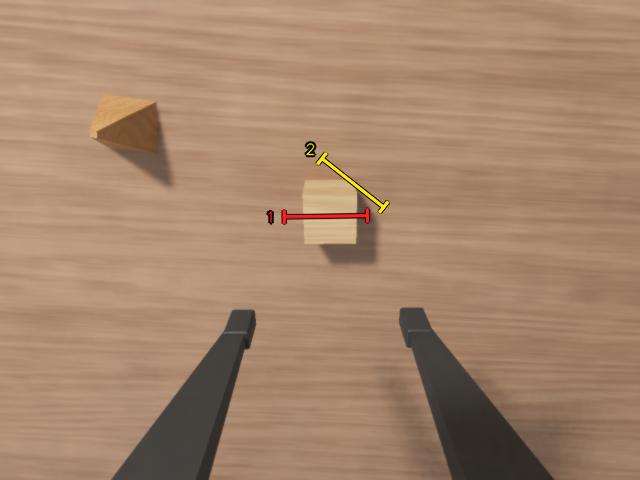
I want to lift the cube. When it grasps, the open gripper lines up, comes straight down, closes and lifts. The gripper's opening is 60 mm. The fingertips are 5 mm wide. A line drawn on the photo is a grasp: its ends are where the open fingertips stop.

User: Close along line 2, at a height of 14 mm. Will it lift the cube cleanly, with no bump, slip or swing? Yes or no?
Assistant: No
